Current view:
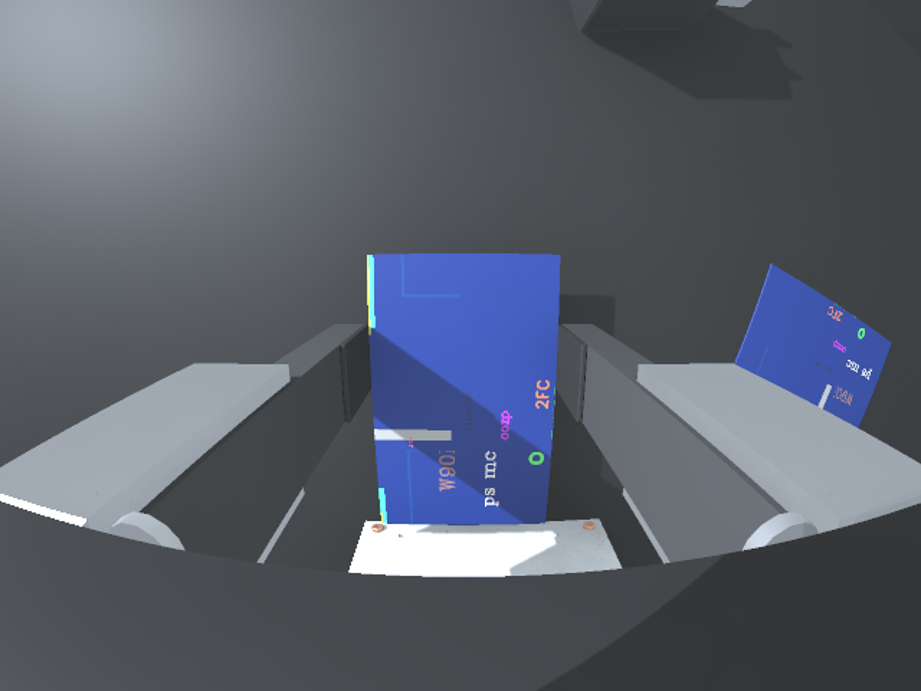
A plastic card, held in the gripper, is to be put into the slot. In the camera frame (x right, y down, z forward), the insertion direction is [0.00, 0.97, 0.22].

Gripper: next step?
Move the plastic card 5.2 mm right and 5.8 mm farther from the camera. Then push it straight in.
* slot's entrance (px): (478, 536)
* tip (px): (463, 524)
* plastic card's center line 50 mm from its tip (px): (463, 379)
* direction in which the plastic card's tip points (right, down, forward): [0.00, 0.98, 0.22]
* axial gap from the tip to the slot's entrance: 9.0 mm
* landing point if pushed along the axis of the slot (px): (463, 546)
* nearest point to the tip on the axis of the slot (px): (479, 515)
